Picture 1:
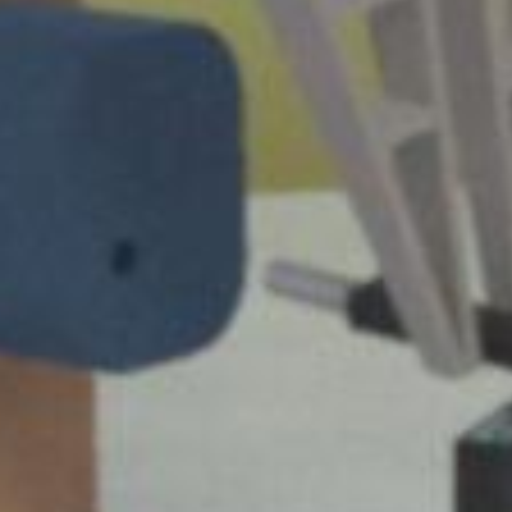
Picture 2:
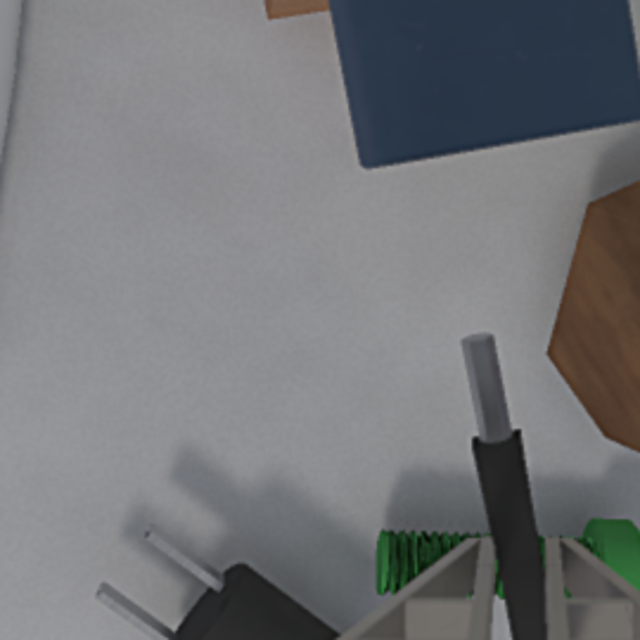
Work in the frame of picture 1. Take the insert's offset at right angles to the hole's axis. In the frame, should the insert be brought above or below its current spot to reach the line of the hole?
Below

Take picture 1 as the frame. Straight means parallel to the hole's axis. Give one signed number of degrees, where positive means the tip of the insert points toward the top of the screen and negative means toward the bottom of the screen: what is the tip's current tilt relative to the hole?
4.6

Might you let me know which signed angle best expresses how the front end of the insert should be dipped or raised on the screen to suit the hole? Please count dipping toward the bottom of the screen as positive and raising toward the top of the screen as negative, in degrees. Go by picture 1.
+4.6°

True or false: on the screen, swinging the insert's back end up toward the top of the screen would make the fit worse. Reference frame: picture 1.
False

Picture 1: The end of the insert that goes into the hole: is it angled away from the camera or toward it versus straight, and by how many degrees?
Toward the camera, 2.7°

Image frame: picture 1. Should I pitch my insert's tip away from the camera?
Yes.
